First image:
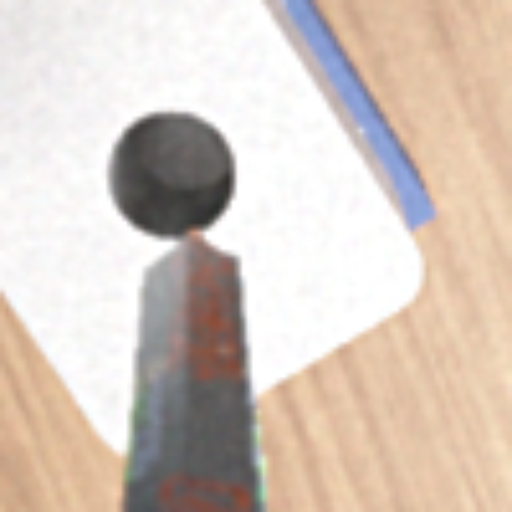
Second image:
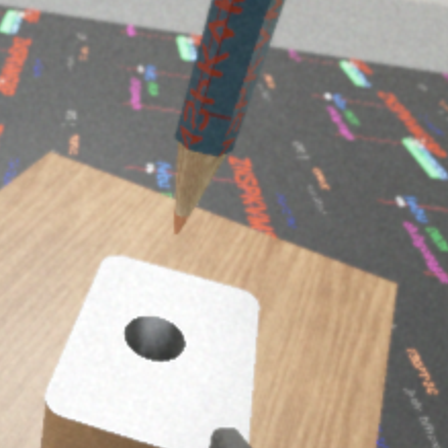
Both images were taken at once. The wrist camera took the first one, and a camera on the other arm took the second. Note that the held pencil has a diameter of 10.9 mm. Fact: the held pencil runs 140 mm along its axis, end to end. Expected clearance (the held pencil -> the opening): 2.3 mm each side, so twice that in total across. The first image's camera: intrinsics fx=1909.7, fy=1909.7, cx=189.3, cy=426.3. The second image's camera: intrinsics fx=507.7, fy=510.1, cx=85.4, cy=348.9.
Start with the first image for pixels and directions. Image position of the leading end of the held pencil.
(195, 235)

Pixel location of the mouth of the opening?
(172, 175)

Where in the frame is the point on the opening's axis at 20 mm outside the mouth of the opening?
(161, 206)

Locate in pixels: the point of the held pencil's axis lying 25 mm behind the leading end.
(195, 311)

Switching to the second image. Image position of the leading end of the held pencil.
(176, 233)

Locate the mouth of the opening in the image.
(154, 337)

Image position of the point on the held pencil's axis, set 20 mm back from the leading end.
(205, 136)

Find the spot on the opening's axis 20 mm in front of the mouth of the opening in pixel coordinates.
(175, 274)

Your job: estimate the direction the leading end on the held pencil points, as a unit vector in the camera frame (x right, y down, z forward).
[-0.15, 0.72, 0.67]

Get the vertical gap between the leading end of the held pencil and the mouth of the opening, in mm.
28 mm

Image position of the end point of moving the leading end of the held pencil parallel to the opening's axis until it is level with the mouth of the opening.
(147, 325)

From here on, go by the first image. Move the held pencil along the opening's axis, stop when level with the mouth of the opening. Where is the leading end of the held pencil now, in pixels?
(205, 189)

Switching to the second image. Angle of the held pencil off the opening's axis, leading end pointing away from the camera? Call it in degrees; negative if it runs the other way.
-5

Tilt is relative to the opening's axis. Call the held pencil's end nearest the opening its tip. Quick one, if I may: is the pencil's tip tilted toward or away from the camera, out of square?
Toward

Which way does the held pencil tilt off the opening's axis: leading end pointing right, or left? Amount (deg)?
0°

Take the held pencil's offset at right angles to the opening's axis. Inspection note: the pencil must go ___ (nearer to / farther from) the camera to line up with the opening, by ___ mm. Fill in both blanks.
Nearer to, 3 mm
